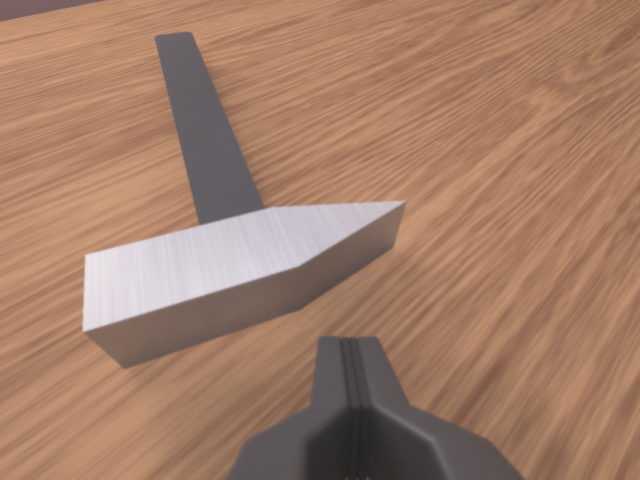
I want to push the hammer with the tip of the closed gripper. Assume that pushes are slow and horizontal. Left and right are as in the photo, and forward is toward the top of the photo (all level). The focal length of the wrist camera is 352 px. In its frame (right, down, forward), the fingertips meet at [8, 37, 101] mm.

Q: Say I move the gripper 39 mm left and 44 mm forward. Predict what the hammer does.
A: It slides along with almost no turn.

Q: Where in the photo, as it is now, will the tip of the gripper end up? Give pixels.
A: [234, 246]

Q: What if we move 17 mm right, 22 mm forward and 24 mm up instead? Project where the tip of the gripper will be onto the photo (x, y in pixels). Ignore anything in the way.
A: [410, 255]
